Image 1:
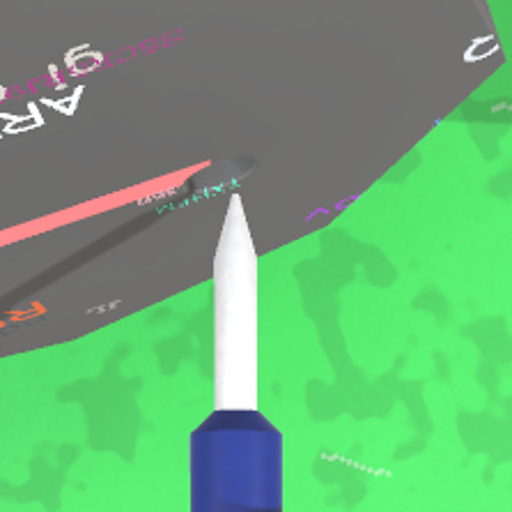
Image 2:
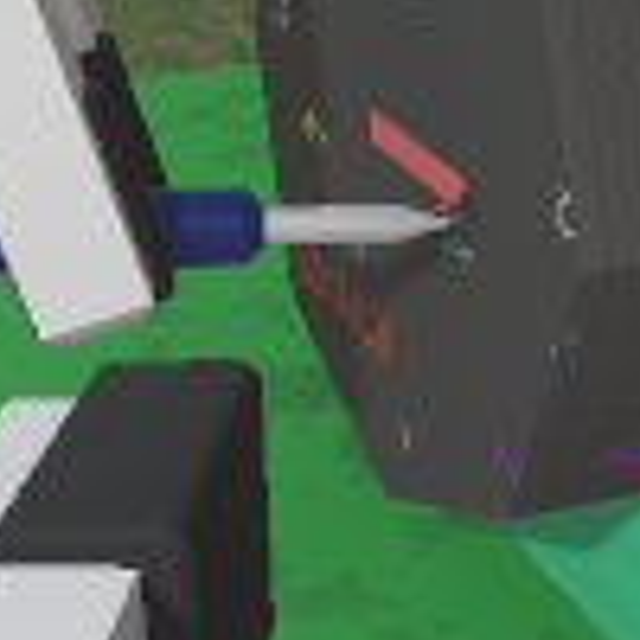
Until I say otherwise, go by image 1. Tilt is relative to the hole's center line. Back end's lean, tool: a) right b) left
b
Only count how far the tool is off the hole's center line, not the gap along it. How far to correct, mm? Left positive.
0.7 mm
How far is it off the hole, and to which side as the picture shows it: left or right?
0.7 mm to the right
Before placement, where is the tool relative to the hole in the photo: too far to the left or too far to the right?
It's too far to the right.
